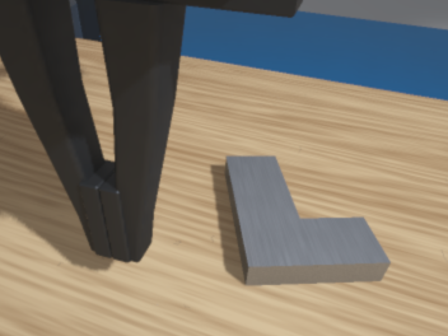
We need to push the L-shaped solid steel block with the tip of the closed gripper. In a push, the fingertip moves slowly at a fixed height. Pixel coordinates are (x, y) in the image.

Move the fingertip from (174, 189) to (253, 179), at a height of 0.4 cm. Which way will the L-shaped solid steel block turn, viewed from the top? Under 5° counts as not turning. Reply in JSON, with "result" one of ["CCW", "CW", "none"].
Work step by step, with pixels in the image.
In the image, it goes mostly right.
The center of mass is at (281, 220).
The push's line passes above the center of mass.
Pushing right, above the center of mass, turns it clockwise.
Answer: {"result": "CW"}
